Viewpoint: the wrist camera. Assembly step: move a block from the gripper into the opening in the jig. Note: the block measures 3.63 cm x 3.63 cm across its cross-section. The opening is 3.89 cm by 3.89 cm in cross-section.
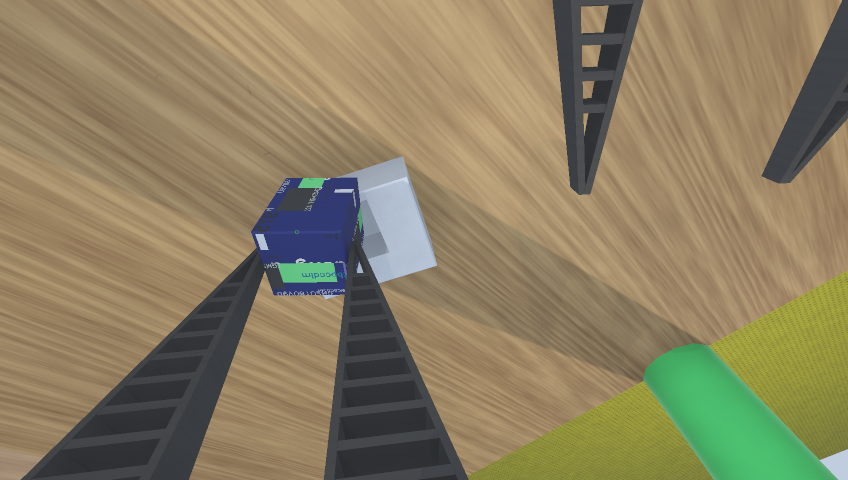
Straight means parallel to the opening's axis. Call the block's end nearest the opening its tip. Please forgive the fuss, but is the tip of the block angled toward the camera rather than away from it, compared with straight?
Yes
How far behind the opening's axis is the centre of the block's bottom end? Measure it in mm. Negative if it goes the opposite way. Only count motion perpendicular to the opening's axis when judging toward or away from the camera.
-19
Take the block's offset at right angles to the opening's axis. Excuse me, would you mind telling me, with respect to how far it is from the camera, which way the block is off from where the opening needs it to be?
Too near the camera
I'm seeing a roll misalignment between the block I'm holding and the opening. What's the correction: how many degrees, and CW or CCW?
16° CCW
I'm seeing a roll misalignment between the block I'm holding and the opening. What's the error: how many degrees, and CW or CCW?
16° CW
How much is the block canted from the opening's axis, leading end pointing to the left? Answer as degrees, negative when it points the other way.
-5
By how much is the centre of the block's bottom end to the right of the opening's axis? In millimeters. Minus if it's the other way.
-13
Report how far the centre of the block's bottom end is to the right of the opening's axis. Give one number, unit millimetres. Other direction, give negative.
-13
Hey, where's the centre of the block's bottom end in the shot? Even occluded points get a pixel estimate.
(327, 207)
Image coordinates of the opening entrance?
(347, 237)
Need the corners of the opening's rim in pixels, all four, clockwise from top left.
(301, 220), (366, 199), (389, 252), (330, 270)
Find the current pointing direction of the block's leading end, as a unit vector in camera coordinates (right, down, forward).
[-0.02, -0.59, 0.80]
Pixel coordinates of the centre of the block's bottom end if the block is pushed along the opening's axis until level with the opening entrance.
(328, 205)
